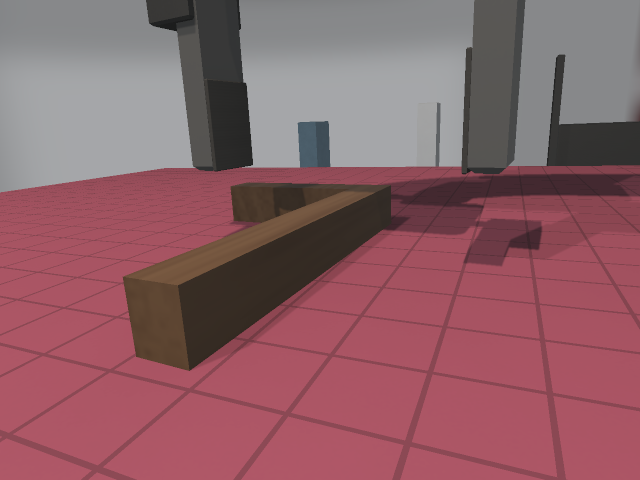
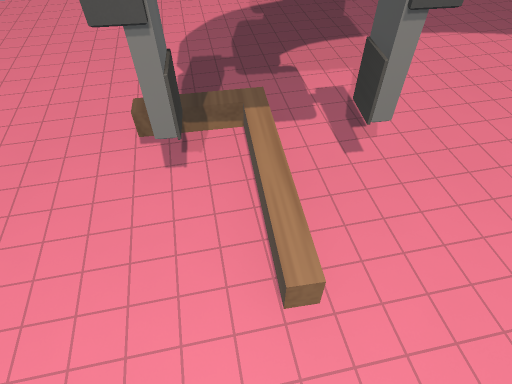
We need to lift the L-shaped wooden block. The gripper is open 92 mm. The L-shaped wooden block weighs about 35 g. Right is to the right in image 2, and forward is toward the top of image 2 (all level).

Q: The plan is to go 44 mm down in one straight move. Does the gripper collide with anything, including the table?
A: Yes.
